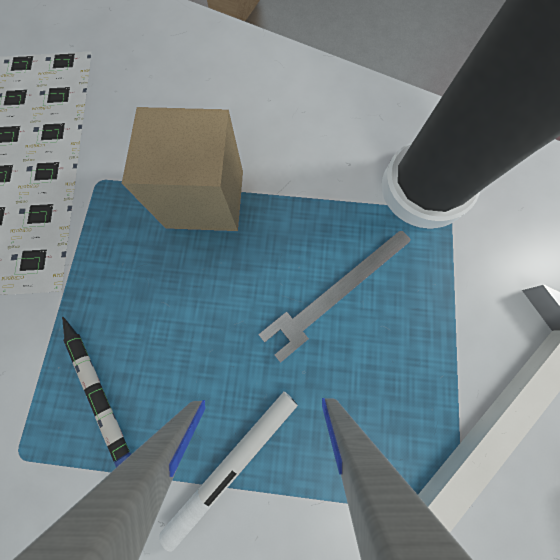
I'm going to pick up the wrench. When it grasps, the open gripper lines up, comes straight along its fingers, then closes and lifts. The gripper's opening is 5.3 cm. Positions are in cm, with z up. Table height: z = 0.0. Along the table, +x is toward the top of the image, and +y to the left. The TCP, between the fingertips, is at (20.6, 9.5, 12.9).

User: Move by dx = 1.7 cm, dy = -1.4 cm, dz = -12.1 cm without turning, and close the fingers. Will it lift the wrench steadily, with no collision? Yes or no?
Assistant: No

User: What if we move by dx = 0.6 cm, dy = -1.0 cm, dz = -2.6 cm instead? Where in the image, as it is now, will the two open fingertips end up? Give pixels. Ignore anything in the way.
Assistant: (237, 383) and (334, 381)

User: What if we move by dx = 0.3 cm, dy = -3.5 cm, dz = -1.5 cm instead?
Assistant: (282, 393) and (388, 391)

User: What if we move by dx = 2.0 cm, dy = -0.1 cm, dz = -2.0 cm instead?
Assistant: (219, 357) and (317, 355)

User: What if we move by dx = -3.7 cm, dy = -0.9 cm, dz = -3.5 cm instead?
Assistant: (234, 465) and (332, 463)

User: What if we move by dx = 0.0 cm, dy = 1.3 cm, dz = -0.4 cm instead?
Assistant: (180, 402) and (293, 400)

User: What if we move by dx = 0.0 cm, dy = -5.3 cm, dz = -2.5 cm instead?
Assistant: (315, 396) and (414, 394)

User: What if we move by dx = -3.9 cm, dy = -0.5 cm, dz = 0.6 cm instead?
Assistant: (206, 510) and (339, 508)

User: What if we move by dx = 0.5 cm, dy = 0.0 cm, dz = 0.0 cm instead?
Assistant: (205, 392) and (321, 390)
